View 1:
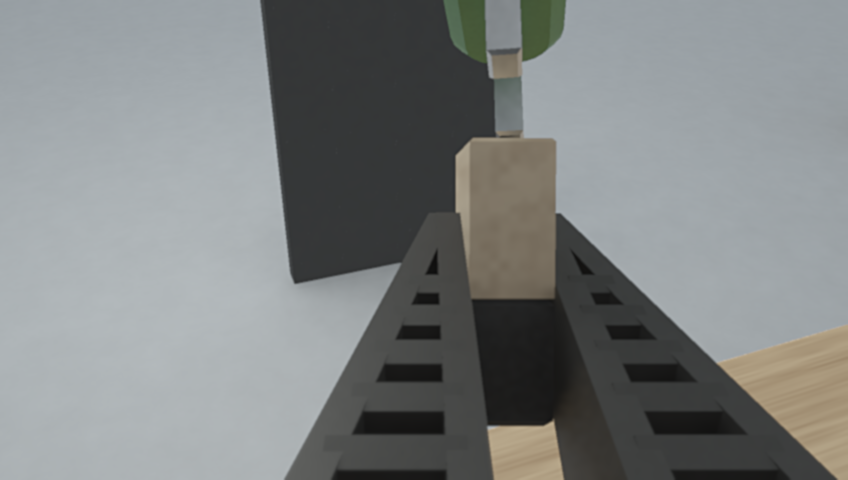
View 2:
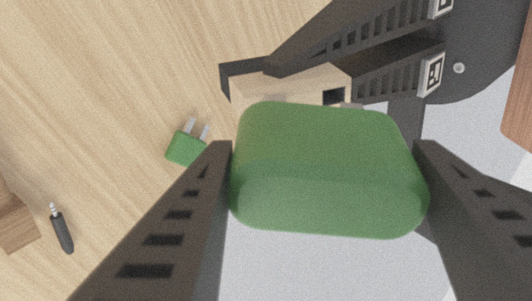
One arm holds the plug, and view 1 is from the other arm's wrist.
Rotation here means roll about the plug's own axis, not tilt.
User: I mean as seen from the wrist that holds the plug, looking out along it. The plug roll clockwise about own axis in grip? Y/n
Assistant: yes
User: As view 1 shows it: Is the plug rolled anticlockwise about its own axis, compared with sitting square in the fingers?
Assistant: yes
